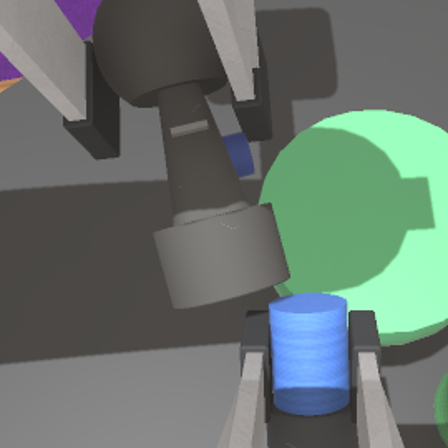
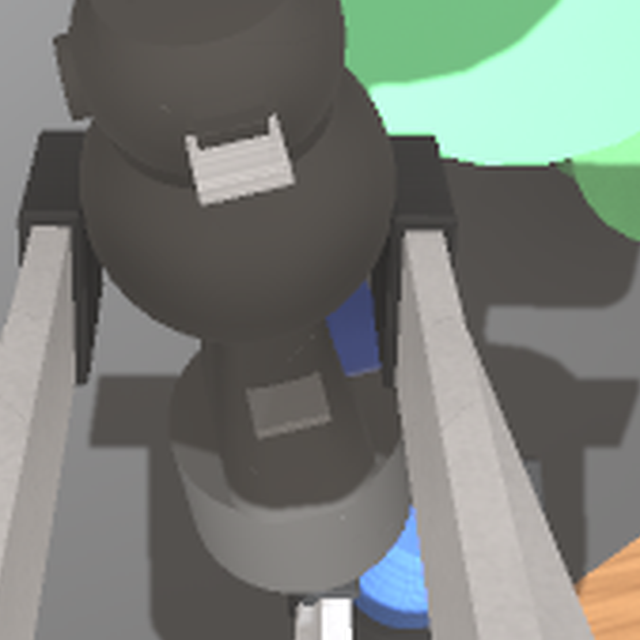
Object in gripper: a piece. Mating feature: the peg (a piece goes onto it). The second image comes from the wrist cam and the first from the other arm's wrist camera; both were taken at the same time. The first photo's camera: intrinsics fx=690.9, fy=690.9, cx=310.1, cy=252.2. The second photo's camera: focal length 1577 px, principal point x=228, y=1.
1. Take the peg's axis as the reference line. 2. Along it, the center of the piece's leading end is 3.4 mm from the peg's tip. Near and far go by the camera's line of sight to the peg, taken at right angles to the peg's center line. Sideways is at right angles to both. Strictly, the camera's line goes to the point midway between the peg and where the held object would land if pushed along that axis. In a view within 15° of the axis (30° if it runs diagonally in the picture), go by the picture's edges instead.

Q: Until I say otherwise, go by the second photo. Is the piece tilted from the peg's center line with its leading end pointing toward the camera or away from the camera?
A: Toward
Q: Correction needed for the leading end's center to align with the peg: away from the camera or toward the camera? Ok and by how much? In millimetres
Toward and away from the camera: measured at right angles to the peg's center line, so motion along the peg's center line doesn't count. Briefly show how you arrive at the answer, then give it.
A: The second photo: leading end at x=302, y=488, peg at x=432, y=490
The first photo: leading end at x=232, y=292, peg at x=308, y=302
Let g be the gap along the axis, d the offset away from the second photo's camera, and s the offset to the right in the second photo
s ≈ -15.0 mm
In the second photo it looks -6.5 mm out along the axis: 0.44 g + 0.89 d + 0.07 s = -6.5
In the first photo it looks 2.9 mm out along the axis: 0.97 g + 0.24 d - 0.1 s = 2.9
Solving: g = 3.4 mm, d = -7.8 mm
Final answer: Away, 7.8 mm
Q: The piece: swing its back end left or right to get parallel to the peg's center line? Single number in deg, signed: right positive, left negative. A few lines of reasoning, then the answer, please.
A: Leading end at x=302, y=488
50 mm back along its center line: x=246, y=226
If it were straight, that would be at x=360, y=273
The difference has a component of 124.3 px left
At about 10.15 px/mm, that's 124.3 / 10.15 = 12.2 mm
Its back end leans asin(12.2 / 50) = 14° that way, so its leading end points right
Final answer: +14
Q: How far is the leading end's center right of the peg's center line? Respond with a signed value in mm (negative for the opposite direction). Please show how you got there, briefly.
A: Leading end at x=302, y=488, peg at x=432, y=490
Gap along the axis ≈ 3.4 mm
Pushed straight on, it lands at x=298, y=500
Its miss has a component of 123.4 px left
Scale that way ≈ 8.25 px/mm
Offset = 123.4 / 8.25 = 15.0 mm
Final answer: -15.0
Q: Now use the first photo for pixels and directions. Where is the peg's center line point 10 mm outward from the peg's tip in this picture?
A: x=306, y=259
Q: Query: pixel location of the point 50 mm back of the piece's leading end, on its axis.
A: x=174, y=74
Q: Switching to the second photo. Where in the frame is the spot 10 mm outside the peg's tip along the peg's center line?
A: x=447, y=455
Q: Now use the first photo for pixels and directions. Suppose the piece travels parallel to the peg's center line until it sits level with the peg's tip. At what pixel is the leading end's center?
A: x=233, y=307
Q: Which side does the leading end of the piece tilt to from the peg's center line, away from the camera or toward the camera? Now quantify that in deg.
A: Toward, 8 degrees
